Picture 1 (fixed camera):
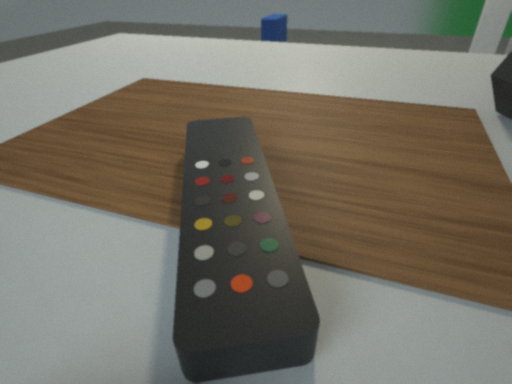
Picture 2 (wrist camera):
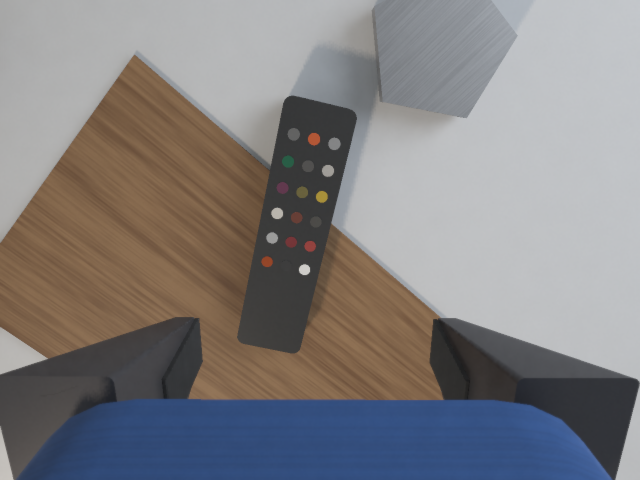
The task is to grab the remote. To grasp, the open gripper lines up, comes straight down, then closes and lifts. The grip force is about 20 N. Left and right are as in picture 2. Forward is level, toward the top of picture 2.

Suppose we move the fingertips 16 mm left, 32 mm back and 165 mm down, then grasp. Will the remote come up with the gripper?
Yes.

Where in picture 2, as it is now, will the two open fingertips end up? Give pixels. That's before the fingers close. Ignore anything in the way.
(243, 252) and (341, 252)

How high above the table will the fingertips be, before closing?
11 mm
